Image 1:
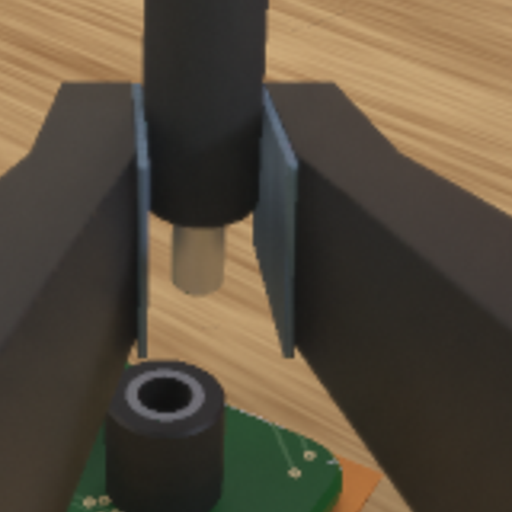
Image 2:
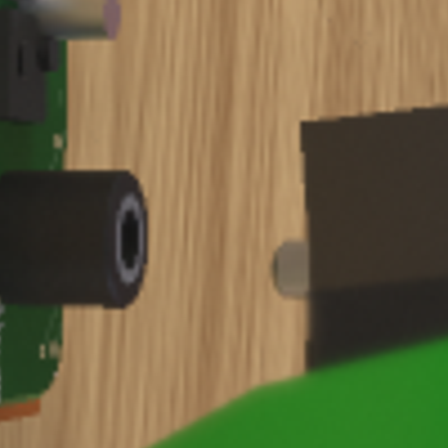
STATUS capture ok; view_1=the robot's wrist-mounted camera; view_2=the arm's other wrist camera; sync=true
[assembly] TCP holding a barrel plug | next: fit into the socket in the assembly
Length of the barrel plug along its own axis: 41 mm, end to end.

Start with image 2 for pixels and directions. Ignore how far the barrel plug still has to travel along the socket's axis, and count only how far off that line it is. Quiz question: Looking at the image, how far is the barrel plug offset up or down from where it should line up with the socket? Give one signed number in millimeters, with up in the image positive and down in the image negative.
-2.5 mm
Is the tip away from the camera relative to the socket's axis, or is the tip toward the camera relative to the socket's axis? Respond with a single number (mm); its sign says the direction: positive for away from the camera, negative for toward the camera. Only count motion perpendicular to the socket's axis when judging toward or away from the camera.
2.0
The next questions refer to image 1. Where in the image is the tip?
(197, 285)
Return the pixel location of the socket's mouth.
(165, 394)
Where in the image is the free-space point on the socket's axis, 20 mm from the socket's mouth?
(167, 236)
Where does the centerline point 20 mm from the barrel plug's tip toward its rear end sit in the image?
(202, 117)
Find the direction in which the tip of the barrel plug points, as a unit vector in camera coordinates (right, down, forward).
[0.00, 0.91, 0.42]
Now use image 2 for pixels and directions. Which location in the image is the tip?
(276, 268)
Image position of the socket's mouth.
(129, 239)
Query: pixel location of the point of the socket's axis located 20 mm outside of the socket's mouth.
(337, 242)
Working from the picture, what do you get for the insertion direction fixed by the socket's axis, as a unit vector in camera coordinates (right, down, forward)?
[-0.96, 0.01, 0.29]
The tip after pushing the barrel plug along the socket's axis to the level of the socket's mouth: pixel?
(135, 265)
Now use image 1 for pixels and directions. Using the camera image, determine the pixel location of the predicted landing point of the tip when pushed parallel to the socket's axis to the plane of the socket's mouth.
(194, 393)
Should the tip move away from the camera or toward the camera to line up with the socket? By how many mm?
Toward, 0.4 mm
